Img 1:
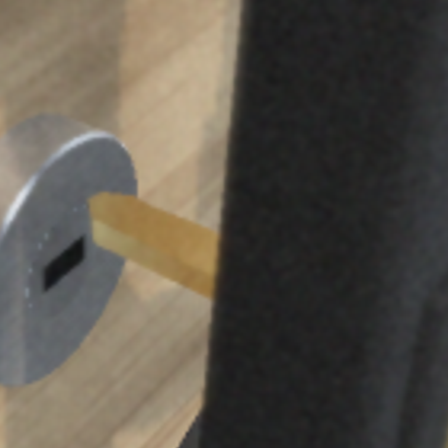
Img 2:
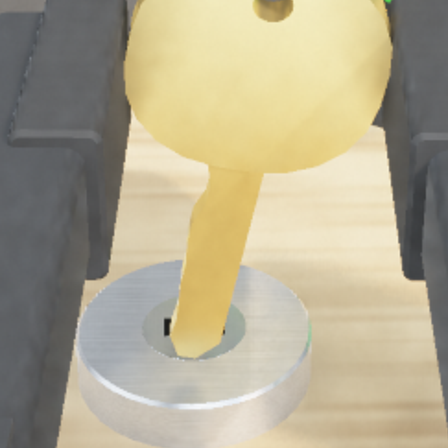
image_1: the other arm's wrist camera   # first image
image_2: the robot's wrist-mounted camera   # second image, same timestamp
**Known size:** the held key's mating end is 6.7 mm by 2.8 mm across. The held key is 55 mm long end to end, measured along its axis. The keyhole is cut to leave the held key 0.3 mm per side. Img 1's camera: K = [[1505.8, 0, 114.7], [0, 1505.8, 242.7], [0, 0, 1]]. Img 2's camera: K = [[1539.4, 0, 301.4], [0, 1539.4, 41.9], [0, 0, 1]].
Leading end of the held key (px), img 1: (96, 207)
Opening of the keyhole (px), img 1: (64, 263)
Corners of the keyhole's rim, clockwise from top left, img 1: (43, 268), (84, 233), (84, 258), (43, 294)
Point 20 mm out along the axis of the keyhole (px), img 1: (227, 336)
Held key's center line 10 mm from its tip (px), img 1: (167, 241)
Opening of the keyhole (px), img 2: (194, 326)
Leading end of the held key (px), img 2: (187, 348)
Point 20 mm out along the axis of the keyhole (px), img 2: (192, 189)
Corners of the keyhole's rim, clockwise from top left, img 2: (164, 318), (224, 317), (224, 335), (163, 336)
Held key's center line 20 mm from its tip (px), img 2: (218, 221)
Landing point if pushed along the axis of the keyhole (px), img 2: (187, 371)
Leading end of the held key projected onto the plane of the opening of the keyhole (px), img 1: (68, 195)
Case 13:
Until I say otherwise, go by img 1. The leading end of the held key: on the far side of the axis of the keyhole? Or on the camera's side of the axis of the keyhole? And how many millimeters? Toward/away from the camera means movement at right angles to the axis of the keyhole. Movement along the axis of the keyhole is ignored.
5.1 mm to the camera's side
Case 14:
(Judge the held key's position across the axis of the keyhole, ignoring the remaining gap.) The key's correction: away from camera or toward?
Away from the camera.
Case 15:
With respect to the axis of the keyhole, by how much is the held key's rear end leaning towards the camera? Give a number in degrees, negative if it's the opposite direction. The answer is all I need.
13
